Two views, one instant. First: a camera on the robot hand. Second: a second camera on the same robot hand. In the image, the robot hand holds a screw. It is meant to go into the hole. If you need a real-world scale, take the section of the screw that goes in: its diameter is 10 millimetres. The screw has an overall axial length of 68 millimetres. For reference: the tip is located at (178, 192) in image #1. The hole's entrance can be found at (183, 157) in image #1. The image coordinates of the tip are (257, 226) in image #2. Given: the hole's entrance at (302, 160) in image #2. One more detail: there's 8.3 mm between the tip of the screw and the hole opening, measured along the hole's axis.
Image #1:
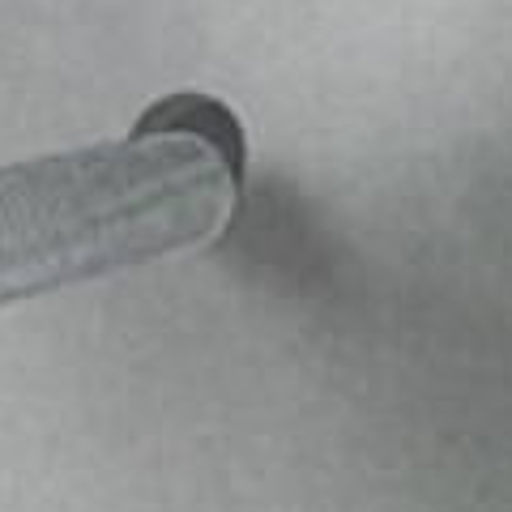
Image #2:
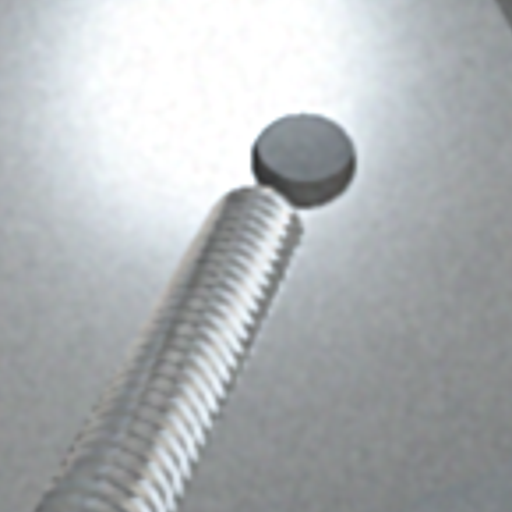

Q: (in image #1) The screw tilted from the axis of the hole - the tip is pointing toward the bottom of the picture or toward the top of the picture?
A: up
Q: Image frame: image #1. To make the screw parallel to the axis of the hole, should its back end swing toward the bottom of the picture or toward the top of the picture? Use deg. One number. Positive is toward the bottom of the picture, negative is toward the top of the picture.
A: -10
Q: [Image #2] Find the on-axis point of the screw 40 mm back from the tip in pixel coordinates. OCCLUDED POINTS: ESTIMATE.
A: (122, 481)
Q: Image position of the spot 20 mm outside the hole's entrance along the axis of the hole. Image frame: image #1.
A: (84, 127)
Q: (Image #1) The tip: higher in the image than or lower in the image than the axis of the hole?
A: lower
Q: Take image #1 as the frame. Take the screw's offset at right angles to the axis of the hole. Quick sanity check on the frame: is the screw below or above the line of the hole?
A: Below
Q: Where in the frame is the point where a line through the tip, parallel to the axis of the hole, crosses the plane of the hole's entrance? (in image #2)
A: (263, 185)
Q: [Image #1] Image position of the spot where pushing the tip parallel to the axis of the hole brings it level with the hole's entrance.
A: (216, 202)
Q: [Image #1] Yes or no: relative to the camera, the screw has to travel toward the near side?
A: No
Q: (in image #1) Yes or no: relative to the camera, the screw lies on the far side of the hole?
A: No
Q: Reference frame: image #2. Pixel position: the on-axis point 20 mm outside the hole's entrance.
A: (290, 264)
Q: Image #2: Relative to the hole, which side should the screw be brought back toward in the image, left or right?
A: Right
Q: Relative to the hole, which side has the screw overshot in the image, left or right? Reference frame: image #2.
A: Left
